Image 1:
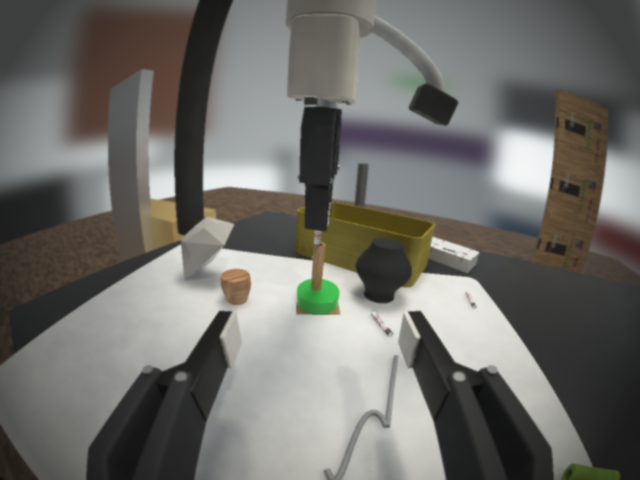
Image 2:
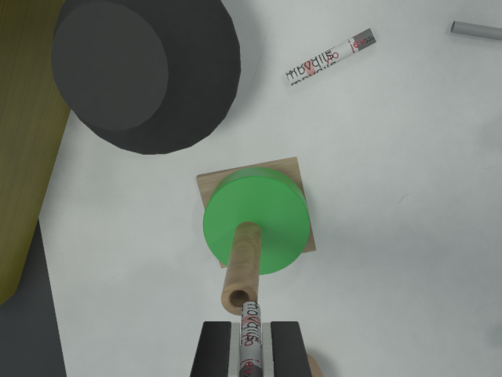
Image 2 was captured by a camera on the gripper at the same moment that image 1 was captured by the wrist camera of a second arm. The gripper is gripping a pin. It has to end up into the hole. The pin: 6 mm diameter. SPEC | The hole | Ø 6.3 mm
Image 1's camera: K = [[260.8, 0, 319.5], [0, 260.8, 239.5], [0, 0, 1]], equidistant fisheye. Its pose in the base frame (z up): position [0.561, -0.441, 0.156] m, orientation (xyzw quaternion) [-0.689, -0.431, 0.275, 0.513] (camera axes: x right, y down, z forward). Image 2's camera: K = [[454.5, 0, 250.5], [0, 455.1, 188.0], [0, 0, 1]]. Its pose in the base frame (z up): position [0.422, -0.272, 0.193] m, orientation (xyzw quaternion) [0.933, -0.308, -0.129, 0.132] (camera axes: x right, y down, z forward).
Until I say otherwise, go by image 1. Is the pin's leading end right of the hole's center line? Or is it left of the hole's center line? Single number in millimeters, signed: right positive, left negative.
-2.3
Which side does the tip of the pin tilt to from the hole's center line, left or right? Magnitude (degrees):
Right, 1°
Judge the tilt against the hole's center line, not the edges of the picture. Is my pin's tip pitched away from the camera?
Yes.
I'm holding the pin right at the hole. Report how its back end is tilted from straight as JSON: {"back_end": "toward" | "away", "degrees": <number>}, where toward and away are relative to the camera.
{"back_end": "toward", "degrees": 3}
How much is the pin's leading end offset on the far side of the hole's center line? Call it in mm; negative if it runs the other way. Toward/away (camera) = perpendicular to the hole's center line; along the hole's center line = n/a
-3.6
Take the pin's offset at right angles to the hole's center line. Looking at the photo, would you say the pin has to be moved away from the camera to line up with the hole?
Yes
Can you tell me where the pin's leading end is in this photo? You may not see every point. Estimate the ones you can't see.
(317, 243)
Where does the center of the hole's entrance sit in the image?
(319, 244)
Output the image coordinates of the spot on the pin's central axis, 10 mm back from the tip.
(317, 234)
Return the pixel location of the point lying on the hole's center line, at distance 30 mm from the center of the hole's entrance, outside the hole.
(321, 215)
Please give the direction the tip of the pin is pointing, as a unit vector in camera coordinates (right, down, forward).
[-0.06, 0.88, 0.47]
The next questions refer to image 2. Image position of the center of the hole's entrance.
(239, 299)
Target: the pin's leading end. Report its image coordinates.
(251, 309)
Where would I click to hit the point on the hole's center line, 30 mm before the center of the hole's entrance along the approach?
(230, 362)
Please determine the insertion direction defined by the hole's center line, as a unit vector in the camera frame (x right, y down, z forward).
[0.05, -0.31, 0.95]
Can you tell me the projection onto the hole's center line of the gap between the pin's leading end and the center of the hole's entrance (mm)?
2.6 mm
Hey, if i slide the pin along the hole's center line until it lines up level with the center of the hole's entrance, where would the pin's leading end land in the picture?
(251, 304)
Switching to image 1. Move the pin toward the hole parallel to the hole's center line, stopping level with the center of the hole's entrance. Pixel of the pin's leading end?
(317, 245)
